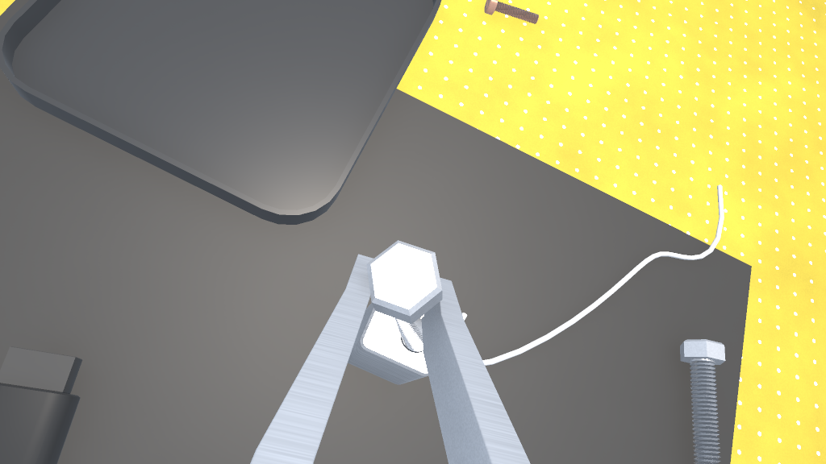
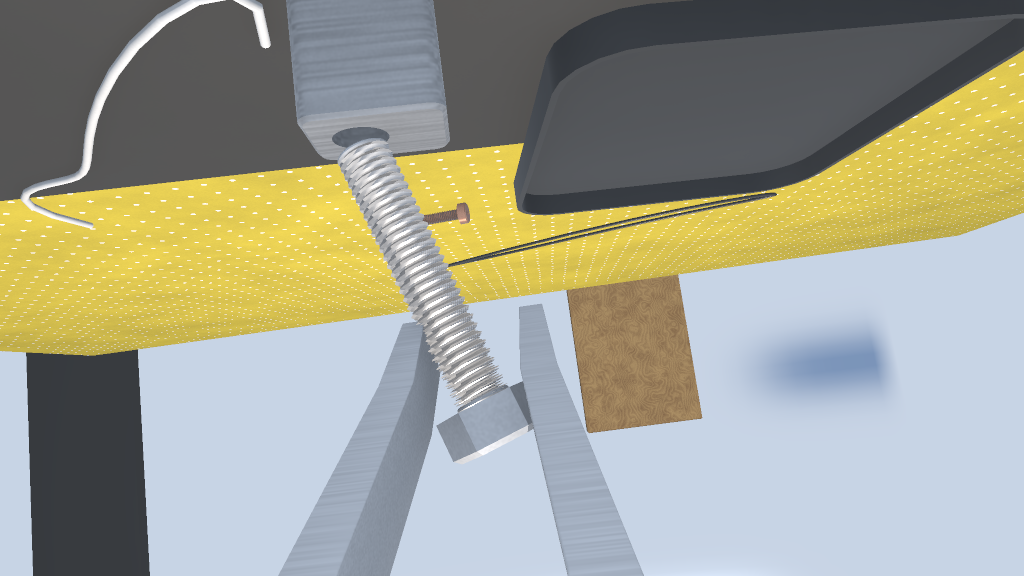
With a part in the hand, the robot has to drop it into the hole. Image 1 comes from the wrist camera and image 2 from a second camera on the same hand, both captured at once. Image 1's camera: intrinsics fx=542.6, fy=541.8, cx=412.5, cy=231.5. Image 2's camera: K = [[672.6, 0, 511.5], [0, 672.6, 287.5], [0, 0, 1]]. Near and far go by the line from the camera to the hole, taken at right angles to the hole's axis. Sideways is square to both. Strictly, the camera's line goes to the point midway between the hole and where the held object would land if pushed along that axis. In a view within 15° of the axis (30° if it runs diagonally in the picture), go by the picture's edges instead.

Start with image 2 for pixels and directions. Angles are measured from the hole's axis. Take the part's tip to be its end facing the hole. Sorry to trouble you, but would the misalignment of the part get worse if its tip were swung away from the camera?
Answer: Yes
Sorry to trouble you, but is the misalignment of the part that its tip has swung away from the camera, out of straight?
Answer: Yes
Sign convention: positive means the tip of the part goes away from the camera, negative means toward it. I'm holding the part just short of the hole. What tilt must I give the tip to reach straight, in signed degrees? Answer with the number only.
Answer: -6
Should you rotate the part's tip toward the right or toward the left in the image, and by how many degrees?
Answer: Toward the right, 19°
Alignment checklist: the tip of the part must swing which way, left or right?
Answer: right
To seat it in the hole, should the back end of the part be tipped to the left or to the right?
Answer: left
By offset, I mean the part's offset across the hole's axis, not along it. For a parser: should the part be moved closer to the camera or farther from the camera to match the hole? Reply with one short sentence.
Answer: It should be moved farther from the camera.
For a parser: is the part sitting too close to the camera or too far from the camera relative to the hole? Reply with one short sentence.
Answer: It is too close to the camera.
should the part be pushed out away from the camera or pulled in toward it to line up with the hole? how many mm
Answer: pushed out away from the camera, 1 mm
